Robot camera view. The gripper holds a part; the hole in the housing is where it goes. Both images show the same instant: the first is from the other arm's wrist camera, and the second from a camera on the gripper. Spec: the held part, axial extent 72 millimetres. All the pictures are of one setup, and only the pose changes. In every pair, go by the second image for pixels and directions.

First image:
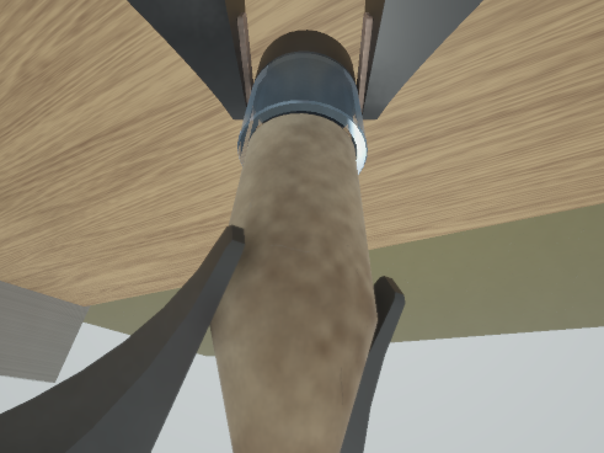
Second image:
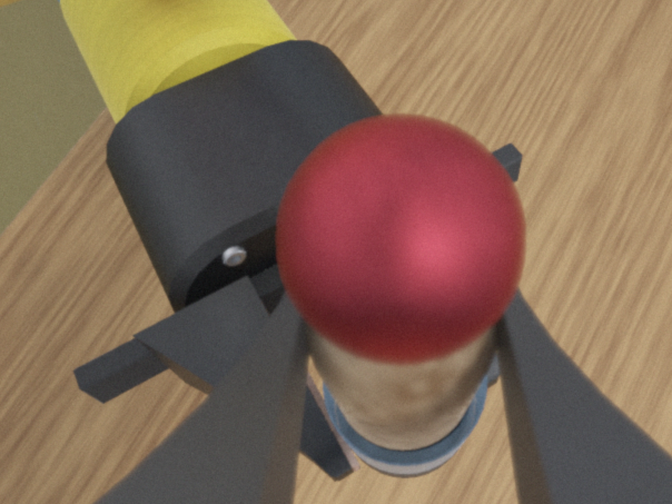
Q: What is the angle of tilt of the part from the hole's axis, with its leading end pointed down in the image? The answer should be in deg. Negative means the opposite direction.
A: 0
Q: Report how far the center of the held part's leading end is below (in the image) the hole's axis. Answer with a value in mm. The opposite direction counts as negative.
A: 0
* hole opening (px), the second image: (405, 379)

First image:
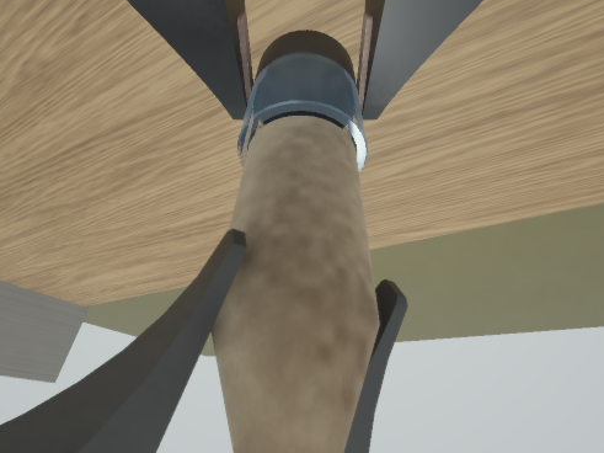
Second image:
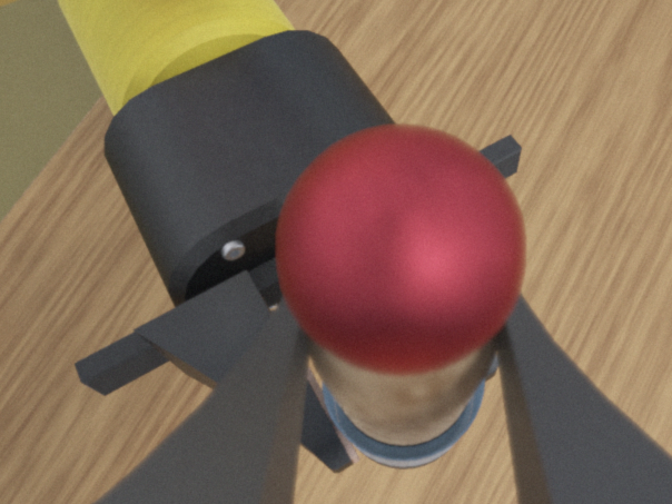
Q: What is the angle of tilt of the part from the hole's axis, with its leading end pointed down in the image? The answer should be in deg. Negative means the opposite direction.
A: 0
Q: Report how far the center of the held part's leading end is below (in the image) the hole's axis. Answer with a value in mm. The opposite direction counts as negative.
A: 0
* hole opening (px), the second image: (403, 375)

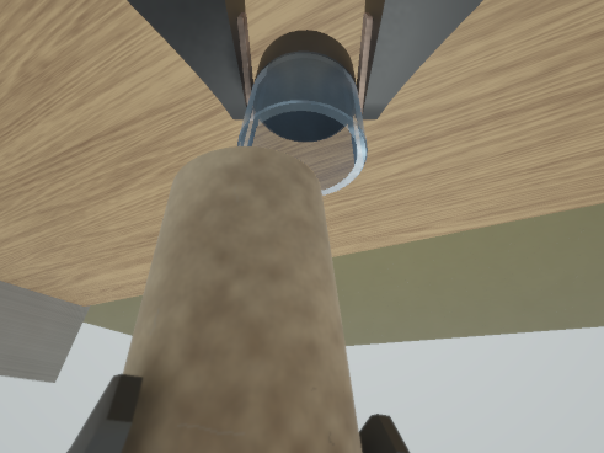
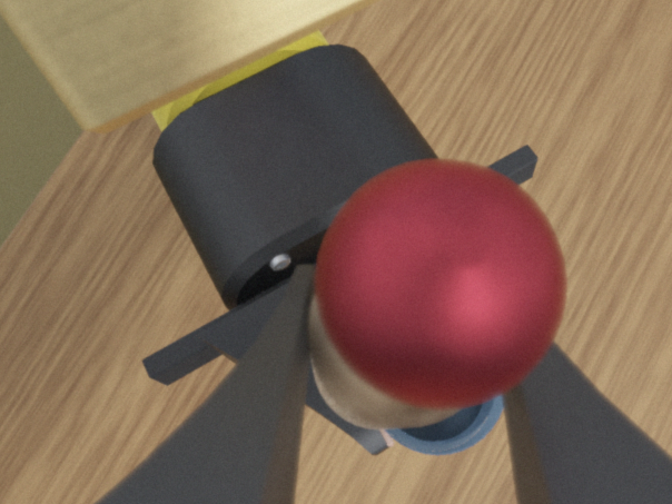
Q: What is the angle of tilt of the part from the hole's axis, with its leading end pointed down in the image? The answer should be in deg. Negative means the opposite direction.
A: 1
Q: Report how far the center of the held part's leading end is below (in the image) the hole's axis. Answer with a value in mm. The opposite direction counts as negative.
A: -3
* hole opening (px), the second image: (437, 381)

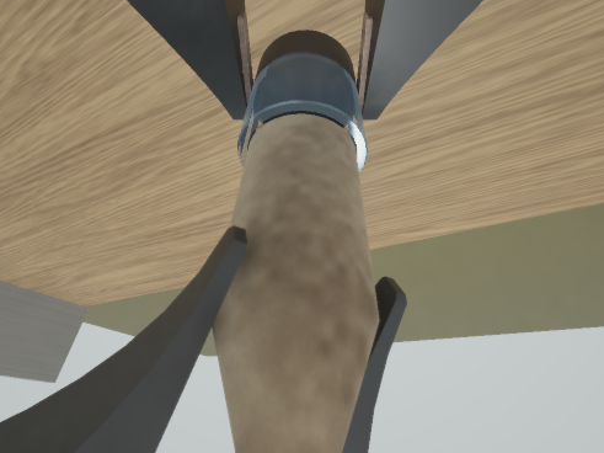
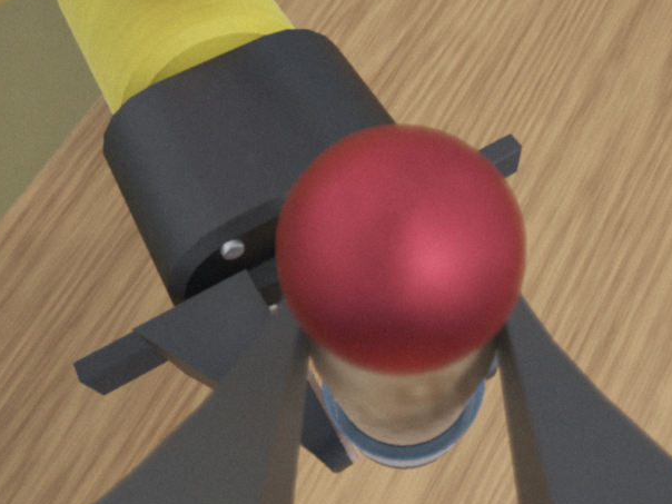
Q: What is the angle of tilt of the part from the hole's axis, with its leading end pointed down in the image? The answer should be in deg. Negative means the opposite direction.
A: 0
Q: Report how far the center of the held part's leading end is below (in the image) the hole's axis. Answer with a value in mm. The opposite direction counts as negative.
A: 0
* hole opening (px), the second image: (403, 374)
